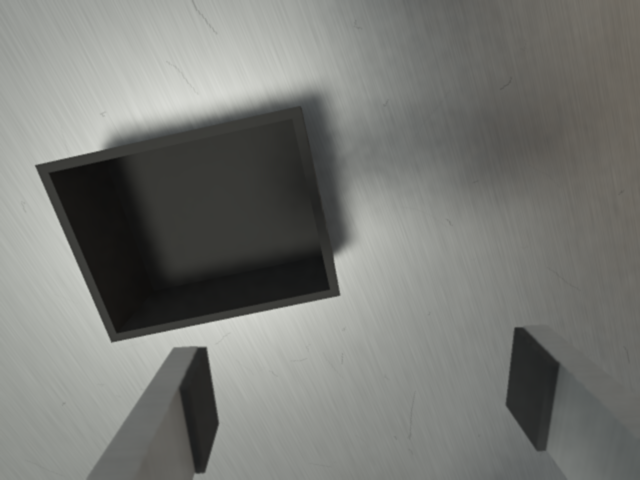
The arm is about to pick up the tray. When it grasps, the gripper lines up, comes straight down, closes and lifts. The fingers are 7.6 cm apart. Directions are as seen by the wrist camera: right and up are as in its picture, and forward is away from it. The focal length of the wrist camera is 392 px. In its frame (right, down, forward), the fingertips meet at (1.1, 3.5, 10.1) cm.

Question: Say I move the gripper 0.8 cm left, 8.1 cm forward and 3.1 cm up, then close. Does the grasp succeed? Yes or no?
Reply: Yes

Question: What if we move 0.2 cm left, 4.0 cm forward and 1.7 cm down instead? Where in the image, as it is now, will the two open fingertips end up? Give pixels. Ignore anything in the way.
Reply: (238, 391) and (449, 378)

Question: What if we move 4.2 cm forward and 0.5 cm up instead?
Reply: (245, 329) and (453, 316)

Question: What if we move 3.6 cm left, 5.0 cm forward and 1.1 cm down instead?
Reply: (155, 366) and (352, 354)

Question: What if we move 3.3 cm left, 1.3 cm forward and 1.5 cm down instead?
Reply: (112, 421) and (373, 404)

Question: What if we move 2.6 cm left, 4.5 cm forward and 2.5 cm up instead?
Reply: (177, 273) and (381, 260)

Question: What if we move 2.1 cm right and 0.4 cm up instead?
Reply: (296, 370) and (590, 352)

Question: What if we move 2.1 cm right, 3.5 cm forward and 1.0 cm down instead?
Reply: (302, 377) and (521, 363)
